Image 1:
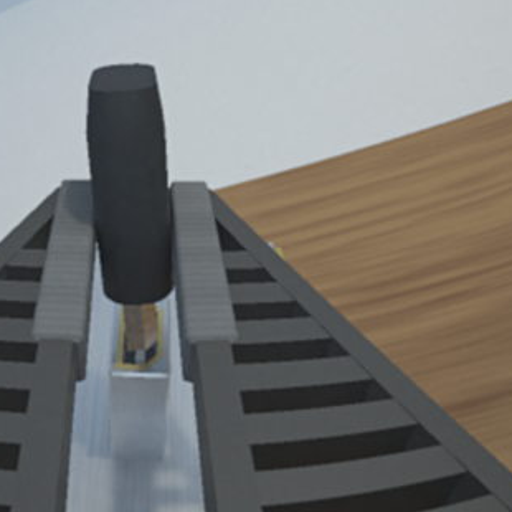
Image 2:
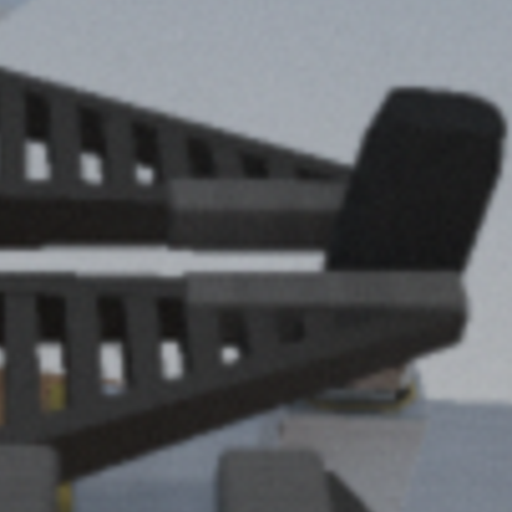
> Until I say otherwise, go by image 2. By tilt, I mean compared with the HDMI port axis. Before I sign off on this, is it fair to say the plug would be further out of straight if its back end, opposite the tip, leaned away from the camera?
Yes
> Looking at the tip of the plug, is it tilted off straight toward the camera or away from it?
Toward
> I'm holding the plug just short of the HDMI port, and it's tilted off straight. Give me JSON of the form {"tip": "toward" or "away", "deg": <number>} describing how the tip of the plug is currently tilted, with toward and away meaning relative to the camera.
{"tip": "toward", "deg": 6}
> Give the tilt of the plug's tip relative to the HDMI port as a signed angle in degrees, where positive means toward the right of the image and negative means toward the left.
-2°
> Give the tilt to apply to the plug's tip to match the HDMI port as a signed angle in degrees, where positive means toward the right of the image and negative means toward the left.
+2°
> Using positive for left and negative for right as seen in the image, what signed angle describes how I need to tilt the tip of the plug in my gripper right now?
-2°
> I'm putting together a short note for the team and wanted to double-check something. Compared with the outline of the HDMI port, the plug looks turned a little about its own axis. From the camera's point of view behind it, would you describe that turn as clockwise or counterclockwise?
Counterclockwise
